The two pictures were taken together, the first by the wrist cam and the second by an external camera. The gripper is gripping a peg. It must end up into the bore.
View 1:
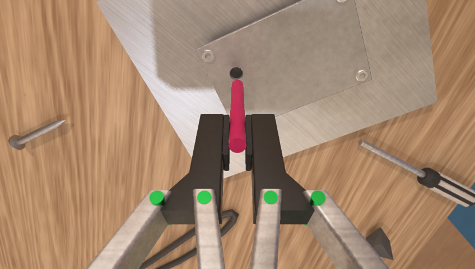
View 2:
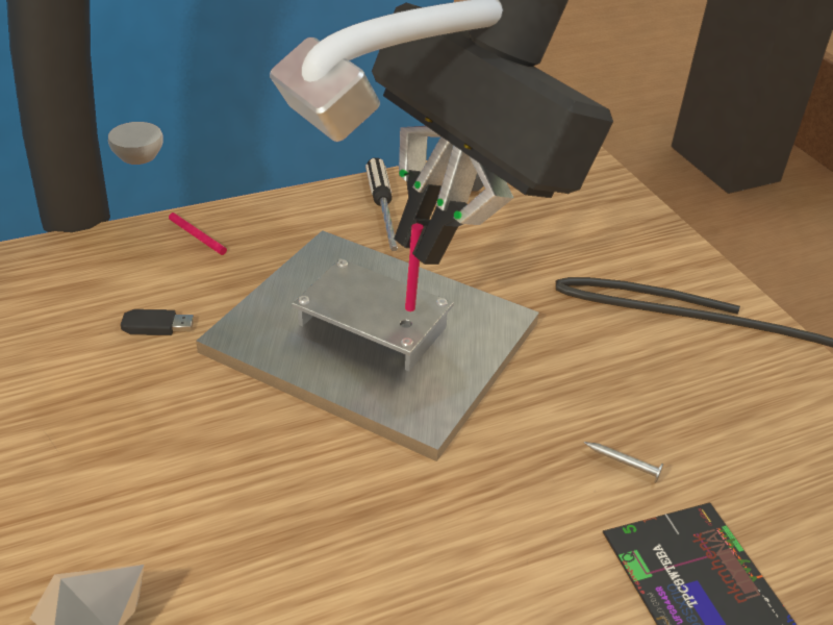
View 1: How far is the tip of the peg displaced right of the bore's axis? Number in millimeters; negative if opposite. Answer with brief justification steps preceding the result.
Tip at x=237, y=85, bore at x=236, y=73
Gap along the axis ≈ 10.3 mm
Pushed straight in, it lands at x=237, y=79
Its miss has a component of 1.0 px right
Scale that way ≈ 1.75 px/mm
Offset = 1.0 / 1.75 = 0.6 mm
=> 0.6
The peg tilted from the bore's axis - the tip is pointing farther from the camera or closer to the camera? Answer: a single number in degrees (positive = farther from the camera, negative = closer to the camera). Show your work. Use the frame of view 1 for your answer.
If it were straight, the peg would be seen about 19° from end-on
It's seen about 21° from end-on
Its tail end leans 21 - 19 = 2° farther from the camera, so its tip points closer to the camera
=> -2
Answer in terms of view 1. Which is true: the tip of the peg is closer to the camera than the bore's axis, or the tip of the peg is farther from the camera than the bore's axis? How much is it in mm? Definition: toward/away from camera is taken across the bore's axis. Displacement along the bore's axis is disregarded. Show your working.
View 1: tip at x=237, y=85, bore at x=236, y=73
View 2: tip at x=410, y=308, bore at x=405, y=323
Let g be the gap along the axis, d the offset away from view 1's camera, and s the offset to the right in view 1
s ≈ 0.6 mm
In view 1 it looks 6.1 mm out along the axis: 0.3 g + 0.96 d - 0.01 s = 6.1
In view 2 it looks 9.4 mm out along the axis: 0.76 g + 0.41 d + 0.51 s = 9.4
Solving: g = 10.3 mm, d = 3.2 mm
=> farther, 3.2 mm
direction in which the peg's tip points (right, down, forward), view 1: [0.00, -0.51, 0.86]
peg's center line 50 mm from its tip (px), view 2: x=416, y=241
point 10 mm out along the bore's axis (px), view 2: x=406, y=311
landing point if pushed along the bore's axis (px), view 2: x=409, y=321
